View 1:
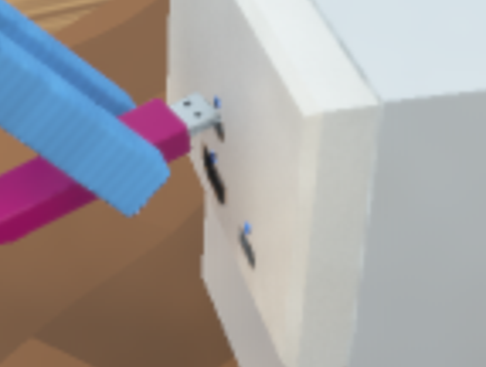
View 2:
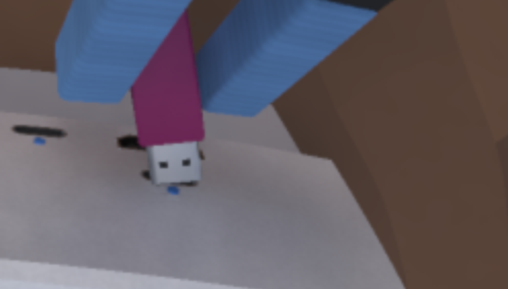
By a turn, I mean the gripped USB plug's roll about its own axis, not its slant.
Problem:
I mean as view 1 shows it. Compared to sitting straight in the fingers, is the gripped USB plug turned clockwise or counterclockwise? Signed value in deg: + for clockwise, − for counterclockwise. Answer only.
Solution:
14
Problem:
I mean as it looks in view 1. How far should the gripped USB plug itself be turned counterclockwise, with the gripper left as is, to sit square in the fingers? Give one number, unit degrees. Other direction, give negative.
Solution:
14
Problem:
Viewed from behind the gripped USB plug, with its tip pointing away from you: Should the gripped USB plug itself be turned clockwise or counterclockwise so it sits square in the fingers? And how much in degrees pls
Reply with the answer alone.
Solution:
counterclockwise, 14 degrees
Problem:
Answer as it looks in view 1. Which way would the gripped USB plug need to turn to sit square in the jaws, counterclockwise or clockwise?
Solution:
counterclockwise
